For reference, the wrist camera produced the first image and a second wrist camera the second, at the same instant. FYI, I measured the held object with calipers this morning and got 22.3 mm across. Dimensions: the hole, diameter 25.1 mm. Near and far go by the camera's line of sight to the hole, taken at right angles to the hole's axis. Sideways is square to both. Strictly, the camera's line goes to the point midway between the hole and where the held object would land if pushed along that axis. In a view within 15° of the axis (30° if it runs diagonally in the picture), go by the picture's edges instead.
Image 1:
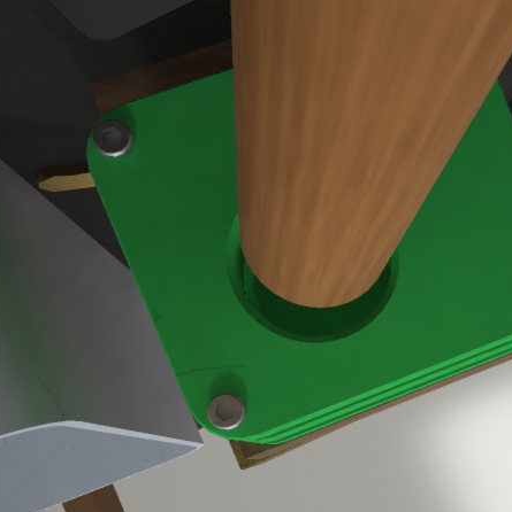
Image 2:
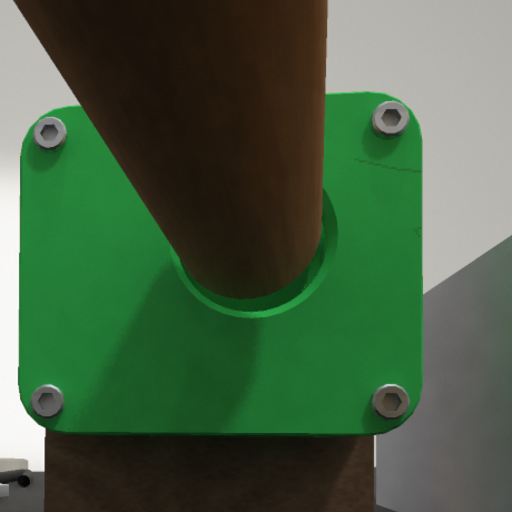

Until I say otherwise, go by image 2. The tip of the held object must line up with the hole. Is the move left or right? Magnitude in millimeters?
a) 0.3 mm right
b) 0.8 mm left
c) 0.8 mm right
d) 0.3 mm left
c

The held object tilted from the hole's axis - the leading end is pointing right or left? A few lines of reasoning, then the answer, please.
Leading end at (248, 232)
50 mm back along its center line: (202, 72)
If it were straight, that would be at (306, 78)
The difference has a component of 99.6 px left
At about 10.68 px/mm, that's 99.6 / 10.68 = 9.3 mm
Its back end leans asin(9.3 / 50) = 11° that way, so its leading end points right
Answer: right

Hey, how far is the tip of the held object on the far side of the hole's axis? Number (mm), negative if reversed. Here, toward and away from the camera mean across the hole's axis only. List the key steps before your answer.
Image 2: leading end at (248, 232), hole at (252, 235)
Image 1: leading end at (314, 239), hole at (313, 258)
Let g be the gap along the axis, d the offset away from image 2's camera, and s the offset to the right in image 2
s ≈ -0.8 mm
In image 2 it looks 0.2 mm out along the axis: 0.29 g + 0.96 d + 0.01 s = 0.2
In image 1 it looks 2.5 mm out along the axis: 0.28 g - 0.9 d + 0.34 s = 2.5
Solving: g = 5.4 mm, d = -1.4 mm
Answer: -1.4
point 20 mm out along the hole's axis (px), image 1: (297, 218)
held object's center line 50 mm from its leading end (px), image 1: (360, 65)
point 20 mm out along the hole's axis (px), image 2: (268, 195)
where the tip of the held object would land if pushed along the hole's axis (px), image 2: (244, 242)
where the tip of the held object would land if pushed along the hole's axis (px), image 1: (318, 249)

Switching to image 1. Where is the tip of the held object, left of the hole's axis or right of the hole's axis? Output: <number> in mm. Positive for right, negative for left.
1.2

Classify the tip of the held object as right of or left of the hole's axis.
right

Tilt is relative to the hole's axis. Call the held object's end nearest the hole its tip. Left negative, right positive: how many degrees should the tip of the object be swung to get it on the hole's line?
11°
